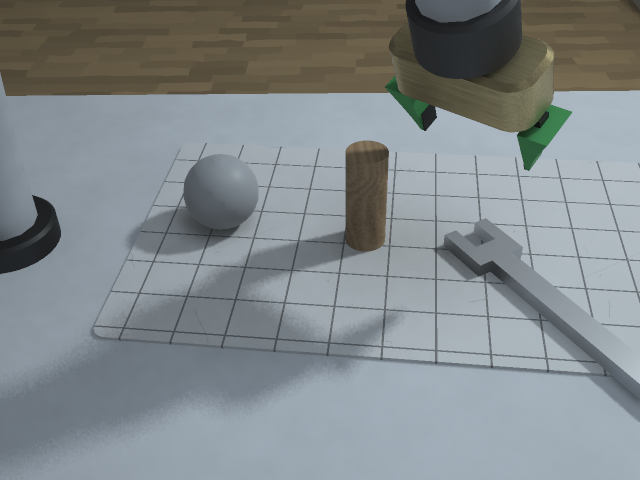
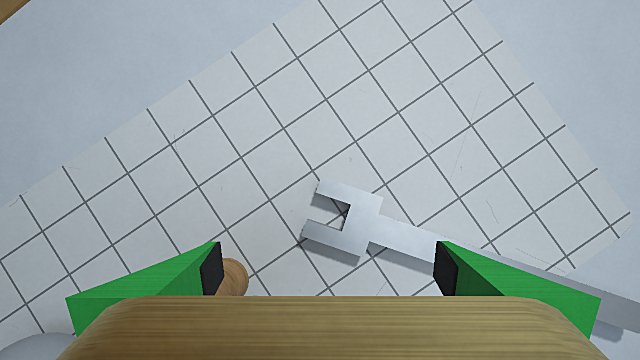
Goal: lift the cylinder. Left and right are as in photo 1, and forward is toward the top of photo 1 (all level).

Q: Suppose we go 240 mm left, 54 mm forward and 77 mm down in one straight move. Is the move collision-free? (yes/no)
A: no
